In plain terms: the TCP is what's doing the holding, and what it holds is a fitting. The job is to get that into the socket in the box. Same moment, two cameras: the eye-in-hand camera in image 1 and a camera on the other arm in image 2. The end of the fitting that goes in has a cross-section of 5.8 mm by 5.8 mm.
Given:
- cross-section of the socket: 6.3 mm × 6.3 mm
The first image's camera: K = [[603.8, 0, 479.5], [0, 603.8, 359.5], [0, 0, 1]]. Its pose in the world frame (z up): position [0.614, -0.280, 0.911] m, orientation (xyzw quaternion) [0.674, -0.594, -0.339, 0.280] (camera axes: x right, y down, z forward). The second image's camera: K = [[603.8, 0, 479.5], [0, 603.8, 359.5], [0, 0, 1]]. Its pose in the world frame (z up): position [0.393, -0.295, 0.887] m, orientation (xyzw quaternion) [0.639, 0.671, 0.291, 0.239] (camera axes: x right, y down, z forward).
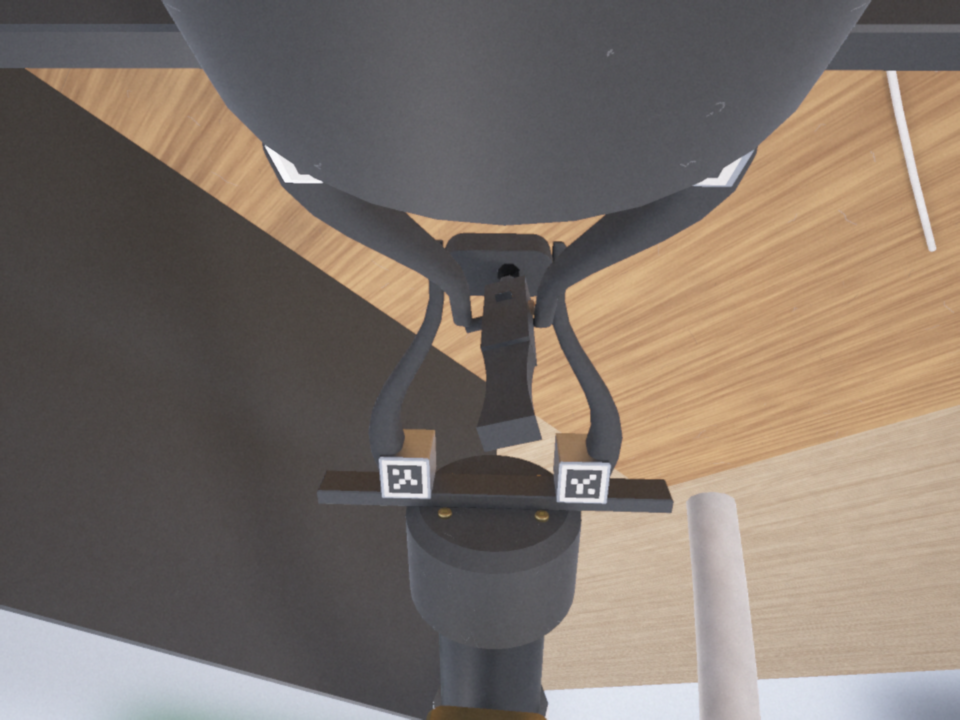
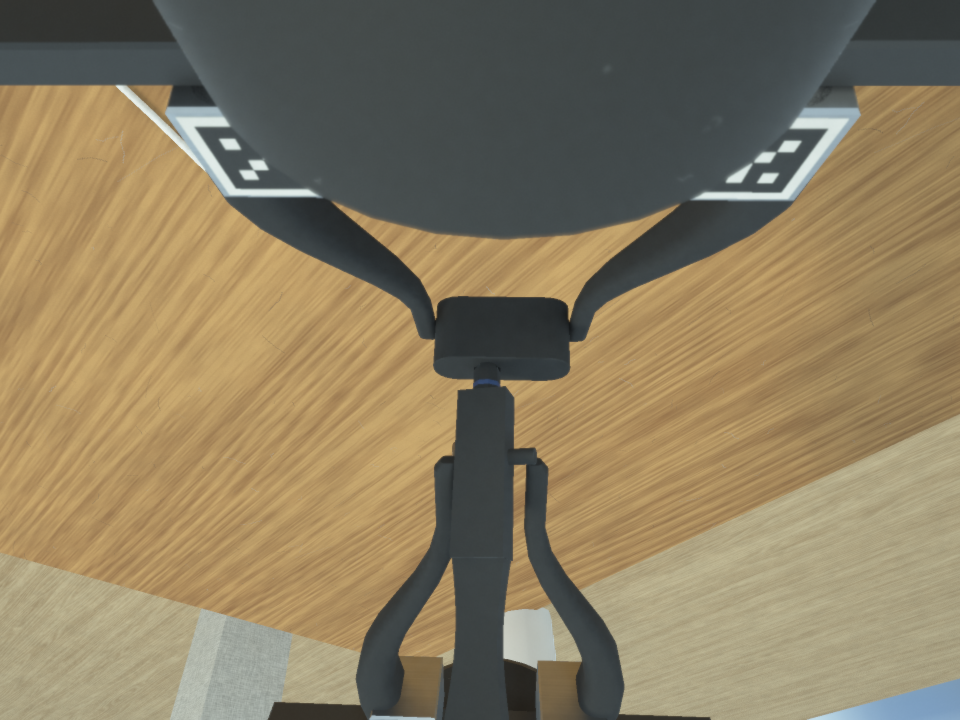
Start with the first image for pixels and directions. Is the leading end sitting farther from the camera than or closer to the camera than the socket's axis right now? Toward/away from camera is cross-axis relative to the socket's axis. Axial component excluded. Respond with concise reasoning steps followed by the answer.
The first image: leading end at [508, 283], socket at [508, 273]
The second image: leading end at [487, 365], socket at [487, 369]
Let g be the gap along the axis, d the offset away from the first image's camera, and s the offset to the right in the first image
s ≈ -0.1 mm
In the first image it looks 2.8 mm out along the axis: 0.36 g + 0.93 d = 2.8
In the second image it looks -1.0 mm out along the axis: 0.92 g - 0.38 d + 0.02 s = -1.0
Solving: g = 0.1 mm, d = 3.0 mm
Answer: farther
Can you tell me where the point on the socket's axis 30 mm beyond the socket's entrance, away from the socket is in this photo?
[508, 319]
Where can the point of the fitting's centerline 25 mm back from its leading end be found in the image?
[508, 321]
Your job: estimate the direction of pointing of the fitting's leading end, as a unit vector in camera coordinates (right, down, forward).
[0.04, -0.49, 0.87]
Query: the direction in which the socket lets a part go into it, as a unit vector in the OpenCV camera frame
[0.04, -0.49, 0.87]
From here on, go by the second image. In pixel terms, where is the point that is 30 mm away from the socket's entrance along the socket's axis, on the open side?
[483, 496]
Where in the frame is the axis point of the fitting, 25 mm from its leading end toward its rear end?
[484, 471]
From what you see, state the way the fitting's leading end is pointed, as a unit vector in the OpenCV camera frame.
[0.03, -0.92, 0.40]
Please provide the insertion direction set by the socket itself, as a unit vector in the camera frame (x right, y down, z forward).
[0.03, -0.92, 0.40]
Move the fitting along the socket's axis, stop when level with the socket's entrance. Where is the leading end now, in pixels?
[487, 365]
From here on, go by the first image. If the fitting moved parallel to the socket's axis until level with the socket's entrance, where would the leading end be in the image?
[508, 283]
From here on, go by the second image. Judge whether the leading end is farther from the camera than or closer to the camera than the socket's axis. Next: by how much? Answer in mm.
2.9 mm closer
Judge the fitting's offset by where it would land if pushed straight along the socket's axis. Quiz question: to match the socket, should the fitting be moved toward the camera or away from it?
Away from it
